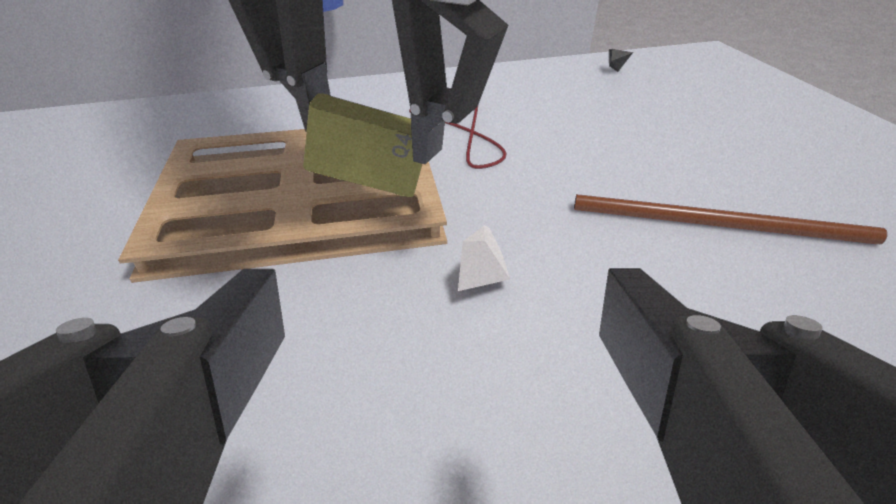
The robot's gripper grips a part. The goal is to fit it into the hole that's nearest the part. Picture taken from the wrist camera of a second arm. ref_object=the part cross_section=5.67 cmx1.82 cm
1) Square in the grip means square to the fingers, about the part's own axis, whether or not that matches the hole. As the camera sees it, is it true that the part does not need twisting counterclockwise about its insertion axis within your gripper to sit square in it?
Yes
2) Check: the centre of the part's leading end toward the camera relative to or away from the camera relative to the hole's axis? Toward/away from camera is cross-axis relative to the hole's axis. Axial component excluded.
Toward
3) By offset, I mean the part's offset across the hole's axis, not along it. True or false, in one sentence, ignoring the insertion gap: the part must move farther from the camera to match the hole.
True, it must move farther from the camera.
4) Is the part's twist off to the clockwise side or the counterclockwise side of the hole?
clockwise
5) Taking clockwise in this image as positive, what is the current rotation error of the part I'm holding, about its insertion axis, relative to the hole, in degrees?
+14°
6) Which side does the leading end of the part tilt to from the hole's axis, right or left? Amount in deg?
Left, 16°
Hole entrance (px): [365, 205]
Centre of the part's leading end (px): [361, 175]
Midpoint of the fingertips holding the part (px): [371, 139]
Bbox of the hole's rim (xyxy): [310, 190, 421, 223]
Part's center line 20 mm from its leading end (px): [368, 140]
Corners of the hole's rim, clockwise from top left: [311, 201], [416, 190], [421, 210], [310, 223]
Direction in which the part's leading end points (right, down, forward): [-0.27, 0.75, 0.60]
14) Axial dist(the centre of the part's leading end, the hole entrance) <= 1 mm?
No
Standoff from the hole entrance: 22 mm
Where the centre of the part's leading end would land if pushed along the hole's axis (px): [366, 210]
